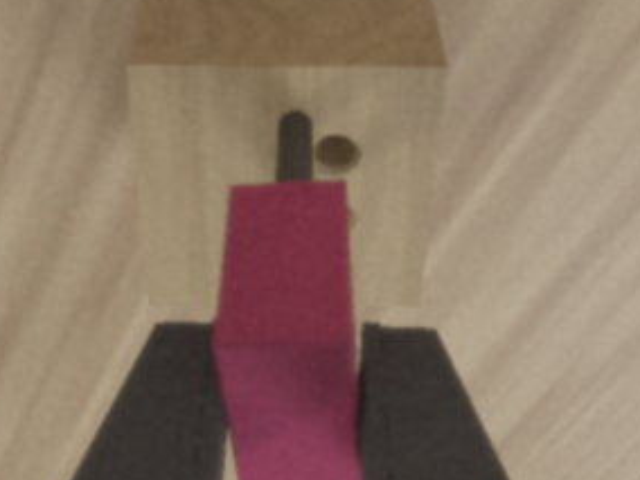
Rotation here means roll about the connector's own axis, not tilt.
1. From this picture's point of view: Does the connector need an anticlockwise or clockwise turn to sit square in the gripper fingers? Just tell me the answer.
clockwise
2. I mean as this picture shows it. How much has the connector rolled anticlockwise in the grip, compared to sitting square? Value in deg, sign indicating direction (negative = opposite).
+5
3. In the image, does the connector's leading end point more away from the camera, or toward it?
away
